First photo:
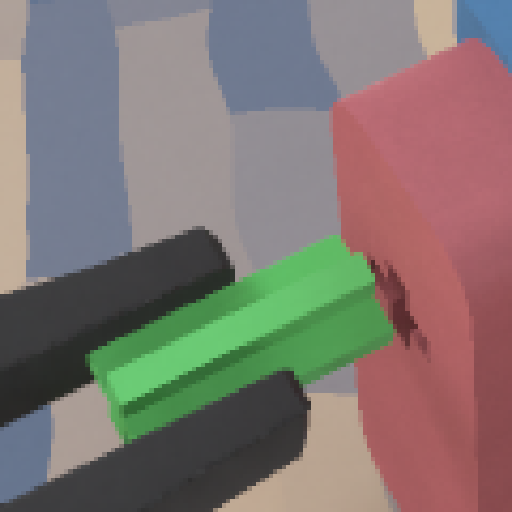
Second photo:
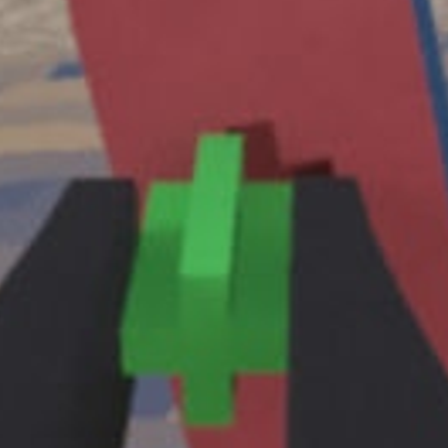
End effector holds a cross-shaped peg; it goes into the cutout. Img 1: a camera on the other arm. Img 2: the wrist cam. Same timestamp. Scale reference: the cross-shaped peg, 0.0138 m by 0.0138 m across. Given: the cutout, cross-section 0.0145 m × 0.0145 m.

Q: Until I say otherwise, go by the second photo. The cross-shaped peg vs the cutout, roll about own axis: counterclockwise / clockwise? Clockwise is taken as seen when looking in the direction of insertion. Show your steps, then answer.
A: Across its tip, its midline runs from [152, 201] to [293, 201]
Matched to the cutout, that would run from [154, 215] to [291, 187]
So it's rolled about 12° clockwise
So: clockwise

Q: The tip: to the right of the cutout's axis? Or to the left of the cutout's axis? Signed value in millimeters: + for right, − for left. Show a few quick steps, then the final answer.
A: Tip at [223, 201], cutout at [264, 191]
Gap along the axis ≈ 2.3 mm
Pushed straight in, it lands at [224, 192]
Its miss has a component of 40.3 px left
Scale that way ≈ 10.05 px/mm
Offset = 40.3 / 10.05 = 4.0 mm
So: -4.0

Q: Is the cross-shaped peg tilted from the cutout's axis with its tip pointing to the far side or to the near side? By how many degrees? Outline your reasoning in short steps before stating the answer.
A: Tip at [223, 201]
30 mm back along its center line: [207, 336]
If it were straight, that would be at [208, 337]
The difference has a component of 1.3 px to the near side
At about 10.75 px/mm, that's 1.3 / 10.75 = 0.1 mm
Its tail end leans asin(0.1 / 30) = 0° that way
So: 0 degrees

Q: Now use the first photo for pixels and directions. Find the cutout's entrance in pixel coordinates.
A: [398, 306]

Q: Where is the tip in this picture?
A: [364, 287]

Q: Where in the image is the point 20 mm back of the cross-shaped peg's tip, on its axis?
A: [214, 361]

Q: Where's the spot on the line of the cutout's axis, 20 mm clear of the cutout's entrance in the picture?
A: [248, 381]

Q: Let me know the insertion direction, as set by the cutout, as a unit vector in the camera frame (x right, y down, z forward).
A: [0.87, -0.42, 0.25]

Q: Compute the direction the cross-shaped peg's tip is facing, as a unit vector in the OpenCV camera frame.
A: [0.87, -0.42, 0.25]

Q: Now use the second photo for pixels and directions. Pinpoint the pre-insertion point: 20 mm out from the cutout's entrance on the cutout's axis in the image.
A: [260, 275]

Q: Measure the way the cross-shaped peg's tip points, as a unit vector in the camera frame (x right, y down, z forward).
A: [-0.01, -0.43, 0.90]

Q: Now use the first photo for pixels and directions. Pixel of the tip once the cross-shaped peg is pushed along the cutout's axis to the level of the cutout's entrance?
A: [382, 278]
